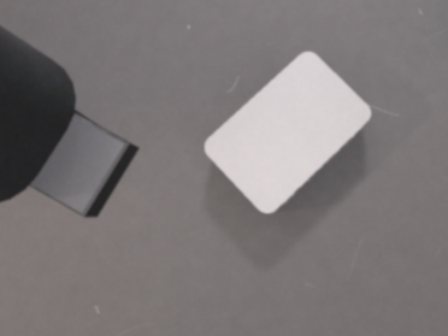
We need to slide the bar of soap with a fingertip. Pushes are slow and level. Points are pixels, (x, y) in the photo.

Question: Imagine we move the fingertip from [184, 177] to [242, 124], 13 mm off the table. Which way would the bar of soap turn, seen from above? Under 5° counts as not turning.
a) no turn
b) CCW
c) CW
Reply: c
